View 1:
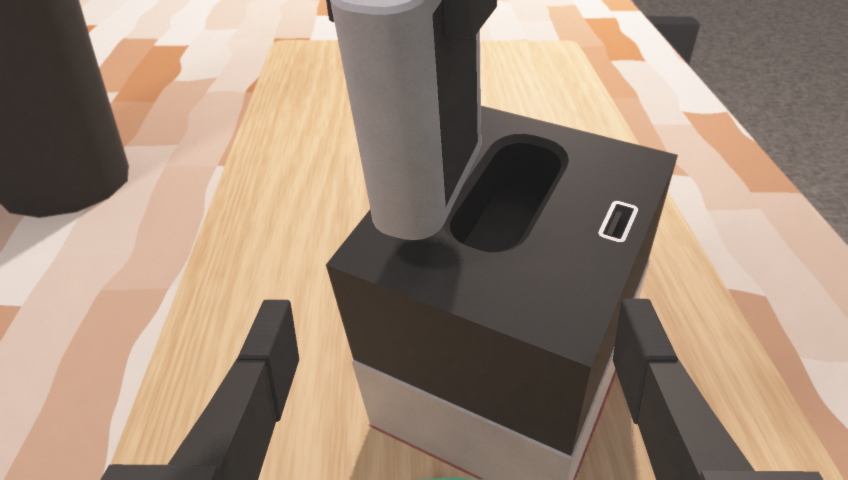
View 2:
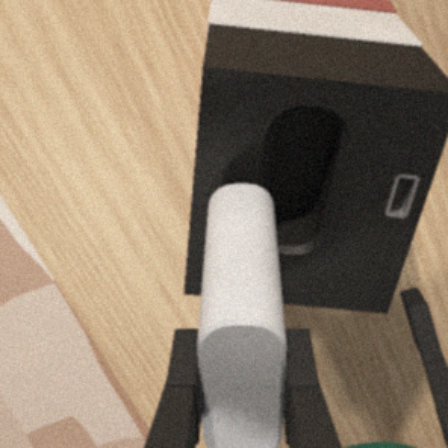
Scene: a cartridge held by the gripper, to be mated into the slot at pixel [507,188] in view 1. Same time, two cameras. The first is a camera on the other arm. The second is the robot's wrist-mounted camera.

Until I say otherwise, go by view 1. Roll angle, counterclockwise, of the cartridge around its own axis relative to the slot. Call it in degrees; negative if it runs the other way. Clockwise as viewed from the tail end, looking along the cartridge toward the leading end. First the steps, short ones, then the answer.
Across its leading end, its midline runs from [400, 174] to [459, 187]
Matched to the slot, that would run from [401, 172] to [458, 189]
So it's rolled about 7° counterclockwise
Final answer: +7

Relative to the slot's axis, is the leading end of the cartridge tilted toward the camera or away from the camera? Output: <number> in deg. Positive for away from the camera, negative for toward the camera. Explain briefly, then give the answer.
If it were straight, the cartridge would be seen about 48° from end-on
It's seen about 48° from end-on
Its tail end leans 48 - 48 = 0°
Final answer: 0

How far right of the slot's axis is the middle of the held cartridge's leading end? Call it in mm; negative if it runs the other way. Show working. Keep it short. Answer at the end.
Leading end at [429, 180], slot at [507, 188]
Gap along the axis ≈ 11.4 mm
Pushed straight in, it lands at [432, 211]
Its miss has a component of 76.1 px left
Scale that way ≈ 3.58 px/mm
Offset = 76.1 / 3.58 = 21.3 mm
Final answer: -21.3

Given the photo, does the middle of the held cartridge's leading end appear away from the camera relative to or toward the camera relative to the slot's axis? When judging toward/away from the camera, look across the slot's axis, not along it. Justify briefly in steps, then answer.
View 1: leading end at [429, 180], slot at [507, 188]
View 2: leading end at [241, 248], slot at [298, 186]
Let g be the gap along the axis, d the offset away from view 1's camera, and s the offset to the right in view 1
s ≈ -21.3 mm
In view 1 it looks 1.5 mm out along the axis: 0.73 g + 0.68 d + 0.05 s = 1.5
In view 2 it looks 15.1 mm out along the axis: 0.47 g - 0.87 d - 0.12 s = 15.1
Solving: g = 11.3 mm, d = -8.3 mm
Final answer: toward

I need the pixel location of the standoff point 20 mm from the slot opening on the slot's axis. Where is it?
[509, 132]

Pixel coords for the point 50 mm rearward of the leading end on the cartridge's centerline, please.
[413, 2]

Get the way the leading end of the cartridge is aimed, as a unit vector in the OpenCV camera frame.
[0.07, 0.67, 0.74]

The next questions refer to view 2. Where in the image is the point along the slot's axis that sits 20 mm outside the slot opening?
[304, 220]

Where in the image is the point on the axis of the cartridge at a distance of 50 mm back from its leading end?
[241, 365]

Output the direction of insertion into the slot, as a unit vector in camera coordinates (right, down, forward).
[0.03, -0.58, 0.81]

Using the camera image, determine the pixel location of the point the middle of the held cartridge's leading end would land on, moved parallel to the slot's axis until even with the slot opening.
[241, 228]
